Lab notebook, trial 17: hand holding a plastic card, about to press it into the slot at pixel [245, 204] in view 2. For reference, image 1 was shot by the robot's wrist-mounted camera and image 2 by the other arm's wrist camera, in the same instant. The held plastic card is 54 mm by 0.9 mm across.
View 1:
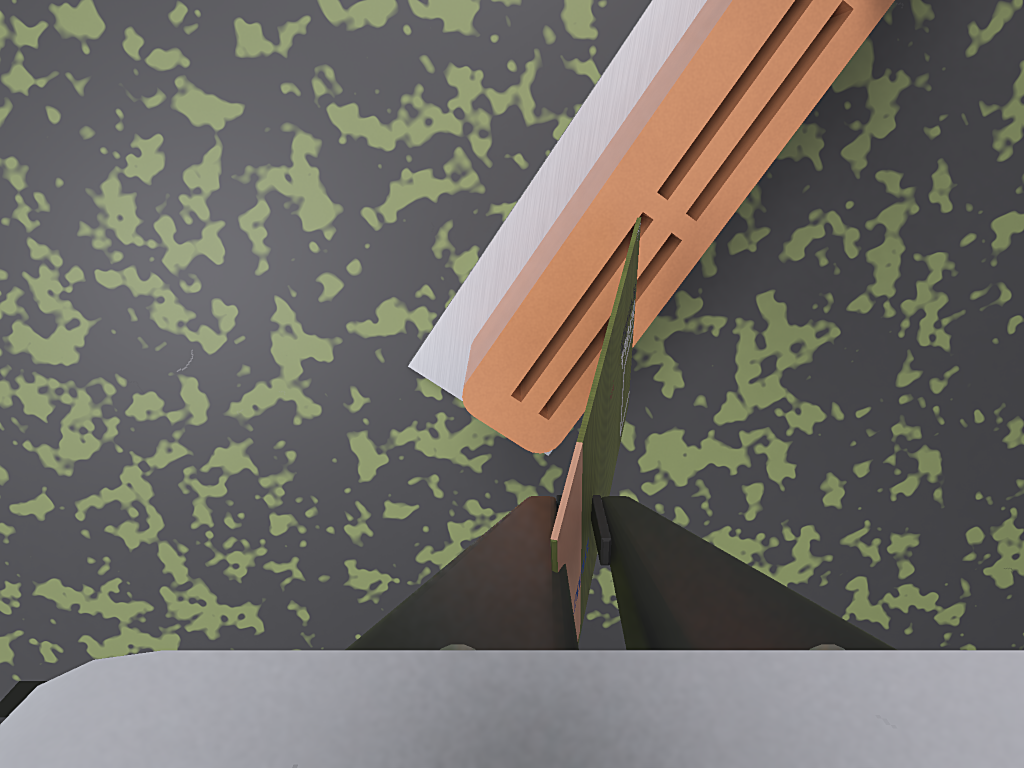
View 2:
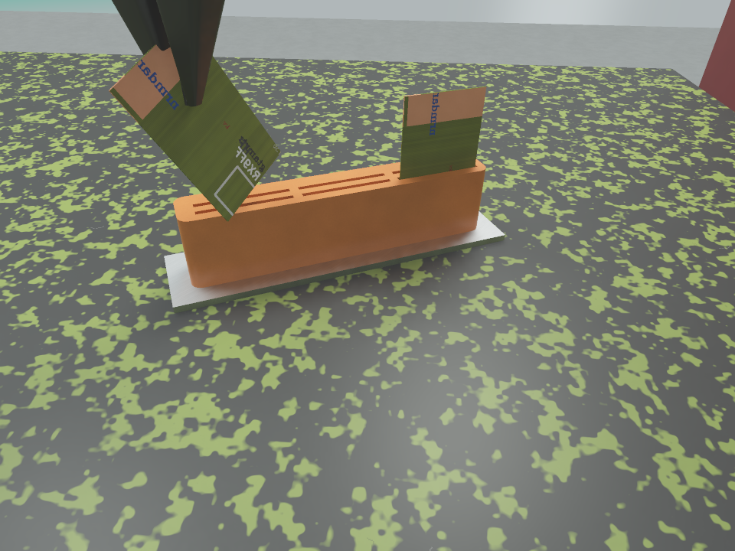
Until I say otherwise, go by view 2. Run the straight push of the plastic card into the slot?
No. Swing the plastic card's tail end 28.1° right and 5.7° farther from the camera, pivoting on its tip. Roll it 34.4° clockwise, as seen from its tail end. Shift the plastic card 7 mm left. Then slide it straight in.
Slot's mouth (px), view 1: (607, 330)
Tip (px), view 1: (632, 319)
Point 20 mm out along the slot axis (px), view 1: (619, 350)
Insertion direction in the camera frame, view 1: [-0.01, -0.30, 0.95]
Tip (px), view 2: (255, 185)
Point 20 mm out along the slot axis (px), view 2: (241, 172)
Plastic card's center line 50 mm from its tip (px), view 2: (198, 114)
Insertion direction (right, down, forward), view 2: [-0.02, 0.80, 0.60]
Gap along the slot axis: 11 mm
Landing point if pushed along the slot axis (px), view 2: (257, 203)
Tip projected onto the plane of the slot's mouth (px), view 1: (625, 309)
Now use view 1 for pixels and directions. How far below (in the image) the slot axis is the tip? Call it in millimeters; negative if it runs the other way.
-5
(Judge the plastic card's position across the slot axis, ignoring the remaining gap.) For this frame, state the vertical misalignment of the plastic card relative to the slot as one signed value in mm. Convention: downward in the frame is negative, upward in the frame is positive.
+5 mm
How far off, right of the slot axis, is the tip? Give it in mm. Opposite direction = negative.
4
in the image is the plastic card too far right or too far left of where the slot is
too far right
